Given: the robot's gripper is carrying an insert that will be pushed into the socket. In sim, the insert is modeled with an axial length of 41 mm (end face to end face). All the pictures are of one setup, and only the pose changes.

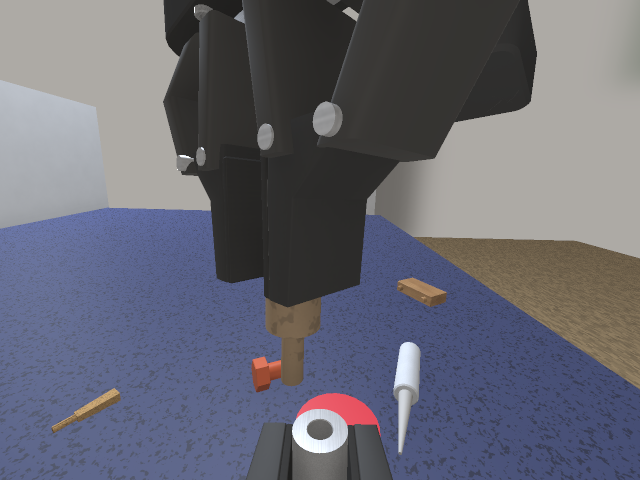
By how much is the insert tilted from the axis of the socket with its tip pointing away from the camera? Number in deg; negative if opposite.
1.4
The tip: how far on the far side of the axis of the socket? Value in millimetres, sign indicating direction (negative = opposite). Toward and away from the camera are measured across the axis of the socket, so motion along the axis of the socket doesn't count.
6.7

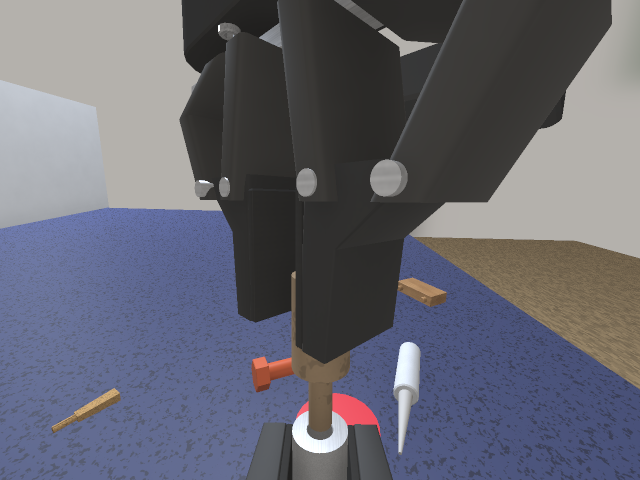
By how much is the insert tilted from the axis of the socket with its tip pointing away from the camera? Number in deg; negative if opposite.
0.0
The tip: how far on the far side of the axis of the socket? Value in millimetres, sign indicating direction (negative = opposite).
0.0

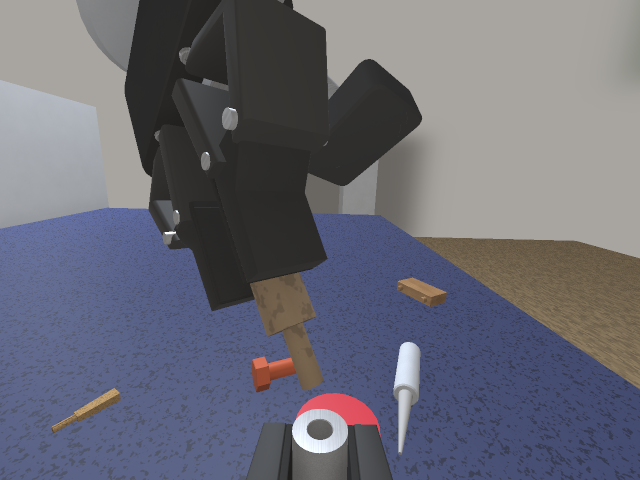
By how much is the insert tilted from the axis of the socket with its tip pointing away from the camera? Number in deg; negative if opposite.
-24.4
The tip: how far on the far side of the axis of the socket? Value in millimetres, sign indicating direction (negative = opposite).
2.6

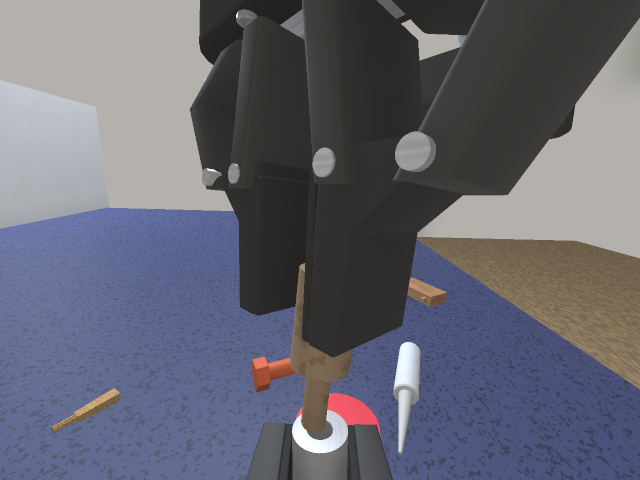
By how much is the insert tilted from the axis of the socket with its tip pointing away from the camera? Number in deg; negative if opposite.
-0.2
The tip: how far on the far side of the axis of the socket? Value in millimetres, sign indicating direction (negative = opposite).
-2.6

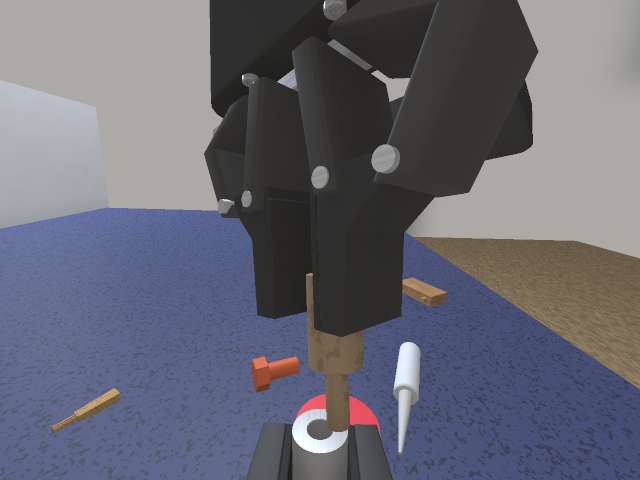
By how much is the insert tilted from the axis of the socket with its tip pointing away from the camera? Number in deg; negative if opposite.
-9.8
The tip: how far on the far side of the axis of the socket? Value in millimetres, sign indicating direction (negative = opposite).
0.8

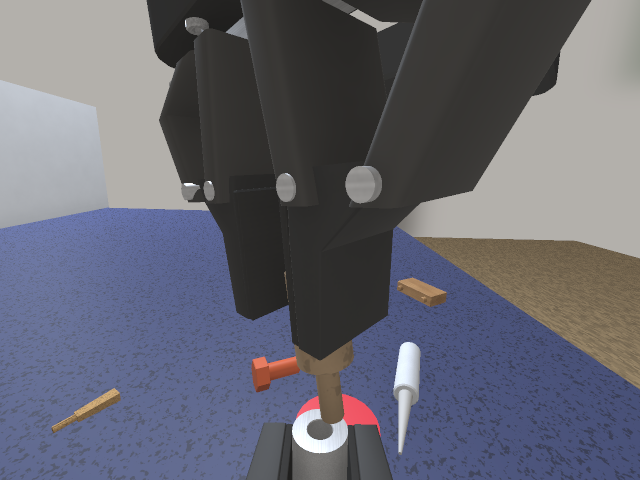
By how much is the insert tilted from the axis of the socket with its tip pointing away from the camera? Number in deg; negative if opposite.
-0.7
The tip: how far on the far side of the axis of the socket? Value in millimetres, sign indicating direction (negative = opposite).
1.0

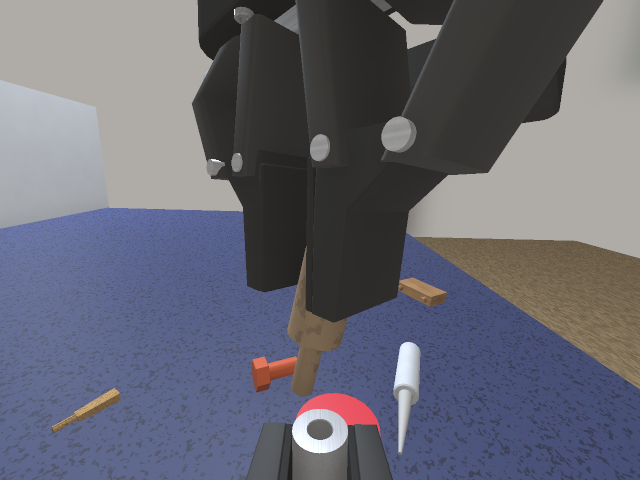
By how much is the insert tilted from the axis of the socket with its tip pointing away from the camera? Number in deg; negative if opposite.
1.5
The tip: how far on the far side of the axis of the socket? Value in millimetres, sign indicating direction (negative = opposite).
5.1
